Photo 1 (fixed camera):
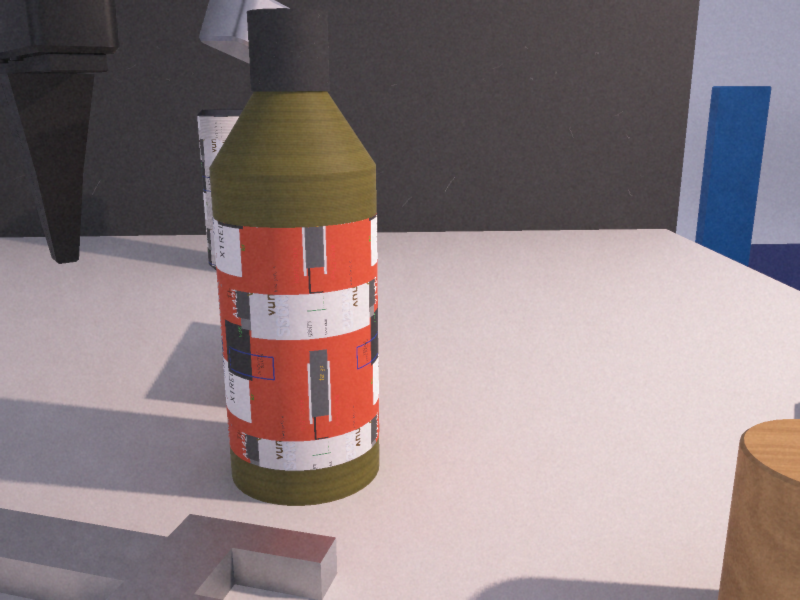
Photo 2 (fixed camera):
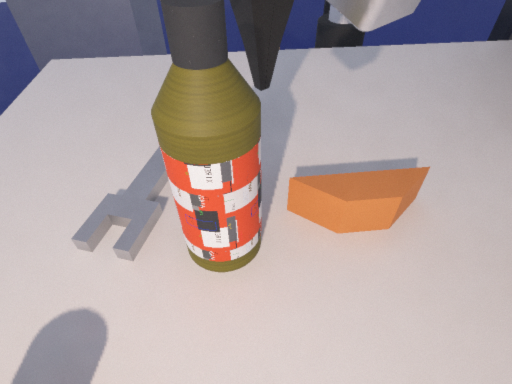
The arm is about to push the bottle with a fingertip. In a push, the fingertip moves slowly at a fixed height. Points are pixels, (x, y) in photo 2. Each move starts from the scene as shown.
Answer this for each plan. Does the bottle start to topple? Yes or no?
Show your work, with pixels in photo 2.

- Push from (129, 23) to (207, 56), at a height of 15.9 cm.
Center of mass: (215, 173)
The push is 15.9 cm up, and the edge of the base is 3.0 cm past the center of mass.
Tipping takes table friction over about 0.2, and most tables have more.
Answer: Yes

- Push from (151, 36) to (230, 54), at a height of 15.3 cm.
Center of mass: (215, 173)
The push is 15.3 cm up, and the edge of the base is 3.0 cm past the center of mass.
Tipping takes table friction over about 0.2, and most tables have more.
Answer: Yes
